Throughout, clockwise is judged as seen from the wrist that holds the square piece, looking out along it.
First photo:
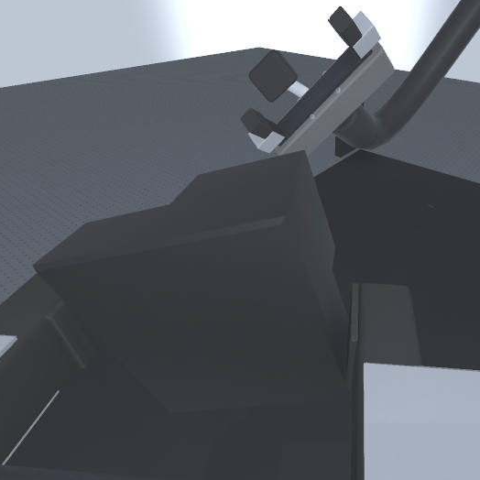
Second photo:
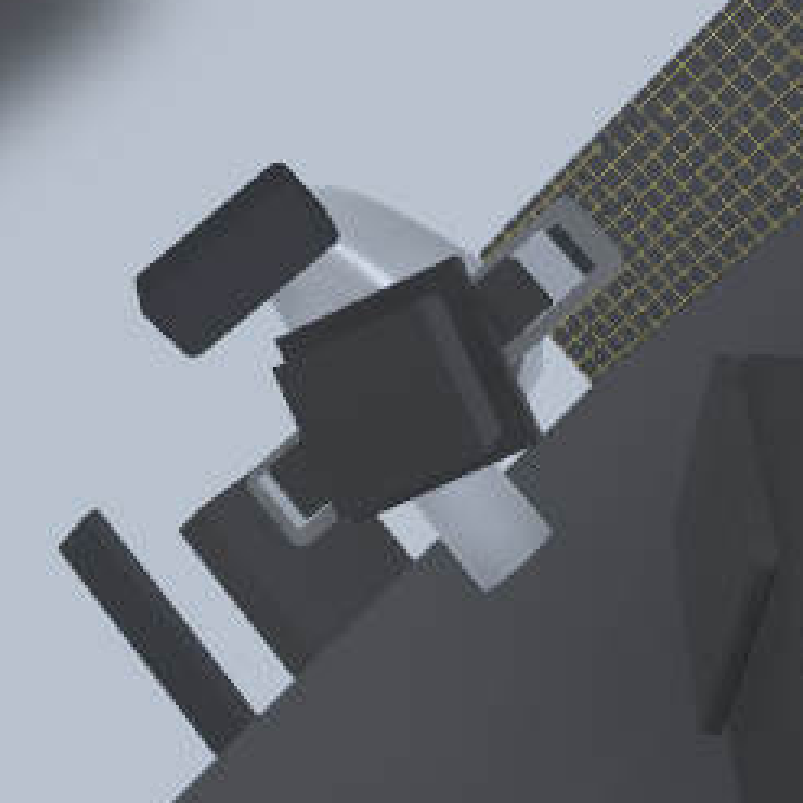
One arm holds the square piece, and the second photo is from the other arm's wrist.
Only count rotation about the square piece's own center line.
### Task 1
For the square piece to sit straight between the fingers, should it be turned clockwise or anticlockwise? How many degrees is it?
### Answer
clockwise, 17 degrees
